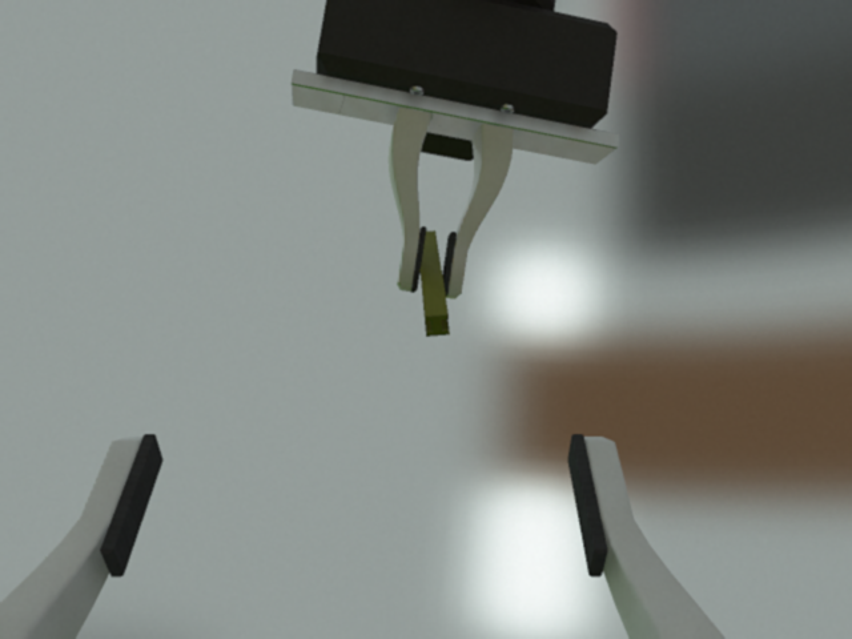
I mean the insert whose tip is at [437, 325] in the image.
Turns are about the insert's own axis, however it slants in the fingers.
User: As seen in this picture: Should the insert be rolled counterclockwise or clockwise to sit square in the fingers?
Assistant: Clockwise
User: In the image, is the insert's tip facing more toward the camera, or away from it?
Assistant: Toward
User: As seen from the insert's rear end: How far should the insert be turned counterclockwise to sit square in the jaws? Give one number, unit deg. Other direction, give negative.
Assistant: 16
